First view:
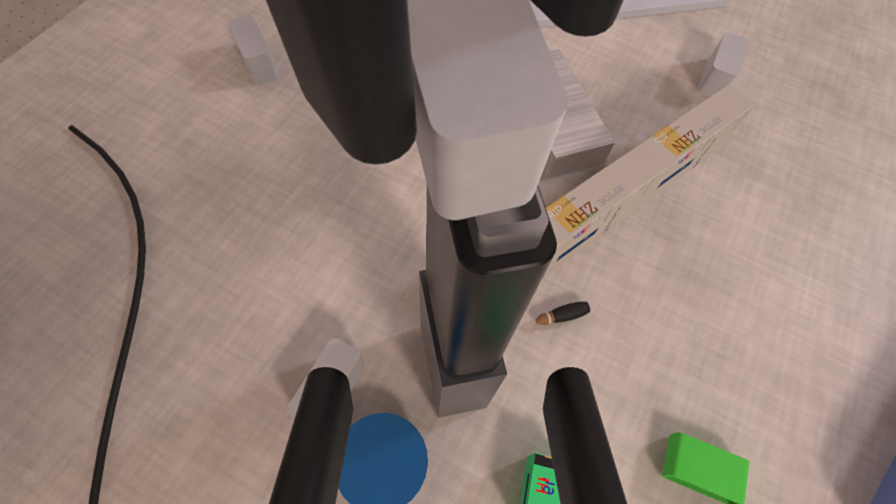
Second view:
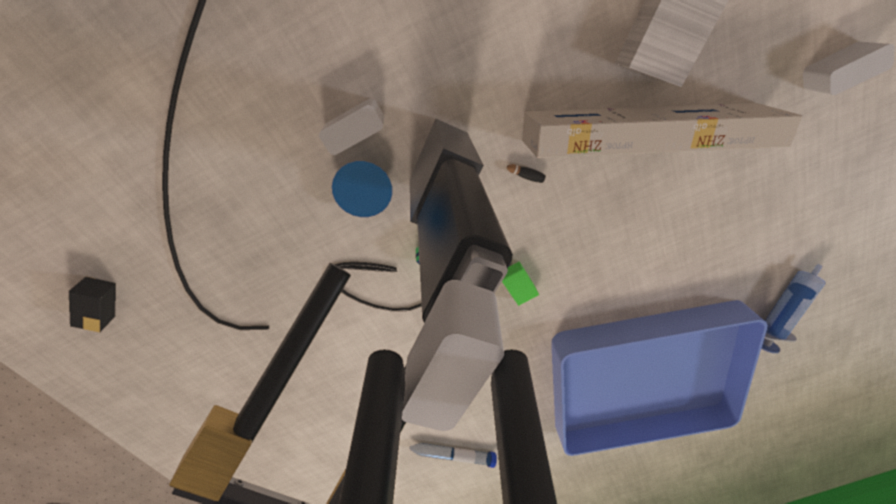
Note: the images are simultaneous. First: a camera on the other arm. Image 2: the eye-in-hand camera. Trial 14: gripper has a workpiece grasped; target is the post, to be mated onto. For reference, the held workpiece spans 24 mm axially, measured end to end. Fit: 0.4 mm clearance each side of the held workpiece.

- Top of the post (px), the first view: (493, 155)
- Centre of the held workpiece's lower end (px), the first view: (458, 111)
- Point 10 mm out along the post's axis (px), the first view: (499, 124)
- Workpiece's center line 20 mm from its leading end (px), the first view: (463, 26)
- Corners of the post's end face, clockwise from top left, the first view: (442, 94), (503, 86), (551, 226), (481, 238)
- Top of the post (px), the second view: (469, 302)
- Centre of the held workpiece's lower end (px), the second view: (449, 329)
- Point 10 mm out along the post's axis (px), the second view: (472, 319)
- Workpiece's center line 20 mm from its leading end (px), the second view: (449, 377)
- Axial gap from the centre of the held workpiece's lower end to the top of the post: 17.4 mm
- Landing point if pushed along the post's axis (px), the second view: (445, 299)
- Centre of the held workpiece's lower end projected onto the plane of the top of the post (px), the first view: (453, 169)
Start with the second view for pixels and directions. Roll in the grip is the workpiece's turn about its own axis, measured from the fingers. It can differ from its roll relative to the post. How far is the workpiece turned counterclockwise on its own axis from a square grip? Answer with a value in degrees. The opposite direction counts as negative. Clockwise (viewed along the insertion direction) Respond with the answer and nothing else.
-22
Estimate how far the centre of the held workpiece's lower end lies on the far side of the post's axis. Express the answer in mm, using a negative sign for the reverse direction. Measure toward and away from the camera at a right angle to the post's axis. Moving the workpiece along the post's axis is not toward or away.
-3.3
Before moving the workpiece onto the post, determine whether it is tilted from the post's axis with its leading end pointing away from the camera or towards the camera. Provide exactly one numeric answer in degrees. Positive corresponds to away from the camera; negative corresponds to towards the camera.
-3
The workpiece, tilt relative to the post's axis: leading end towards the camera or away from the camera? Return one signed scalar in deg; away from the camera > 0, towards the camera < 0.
-3
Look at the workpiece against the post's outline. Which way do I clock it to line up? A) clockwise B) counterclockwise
A
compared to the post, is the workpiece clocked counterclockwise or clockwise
counterclockwise
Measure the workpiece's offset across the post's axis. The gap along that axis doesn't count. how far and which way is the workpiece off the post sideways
8.6 mm left
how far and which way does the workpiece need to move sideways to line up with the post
8.6 mm right
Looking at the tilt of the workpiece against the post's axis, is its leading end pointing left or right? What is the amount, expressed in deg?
Right, 5°
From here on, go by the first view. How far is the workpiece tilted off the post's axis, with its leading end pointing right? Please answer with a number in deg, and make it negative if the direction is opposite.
1
